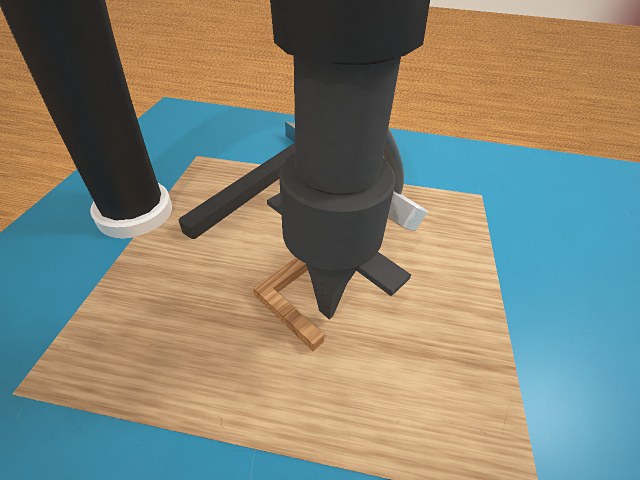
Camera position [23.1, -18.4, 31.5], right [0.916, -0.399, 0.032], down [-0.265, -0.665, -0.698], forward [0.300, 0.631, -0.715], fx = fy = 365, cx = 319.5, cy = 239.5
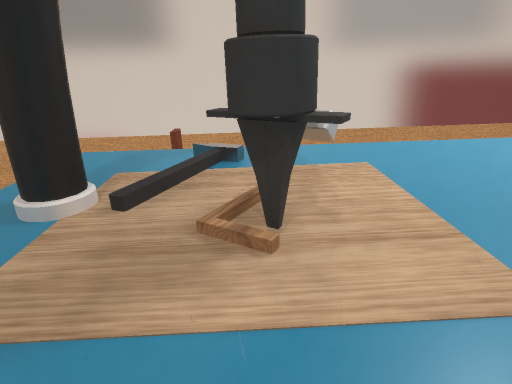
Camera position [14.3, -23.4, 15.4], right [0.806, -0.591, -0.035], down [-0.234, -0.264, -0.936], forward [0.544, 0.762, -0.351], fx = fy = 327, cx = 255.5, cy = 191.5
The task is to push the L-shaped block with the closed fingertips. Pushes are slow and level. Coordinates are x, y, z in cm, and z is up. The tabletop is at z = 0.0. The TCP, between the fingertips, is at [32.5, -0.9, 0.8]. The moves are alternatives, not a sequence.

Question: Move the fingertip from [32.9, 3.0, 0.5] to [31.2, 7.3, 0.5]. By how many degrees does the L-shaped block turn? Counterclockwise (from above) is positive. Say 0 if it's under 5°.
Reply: 0

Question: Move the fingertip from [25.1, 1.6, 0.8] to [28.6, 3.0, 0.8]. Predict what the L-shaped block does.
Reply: It slides along with almost no turn.

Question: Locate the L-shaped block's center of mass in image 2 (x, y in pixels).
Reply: [242, 212]

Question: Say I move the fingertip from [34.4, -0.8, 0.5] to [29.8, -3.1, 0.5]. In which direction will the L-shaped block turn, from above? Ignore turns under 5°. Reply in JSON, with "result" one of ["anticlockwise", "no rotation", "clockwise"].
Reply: {"result": "clockwise"}

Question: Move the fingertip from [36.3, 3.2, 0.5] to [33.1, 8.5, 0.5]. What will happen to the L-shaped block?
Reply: It slides, and turns counterclockwise by about 25° (seen from above).

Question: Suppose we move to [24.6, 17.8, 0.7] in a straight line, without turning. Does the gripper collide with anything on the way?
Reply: Yes.
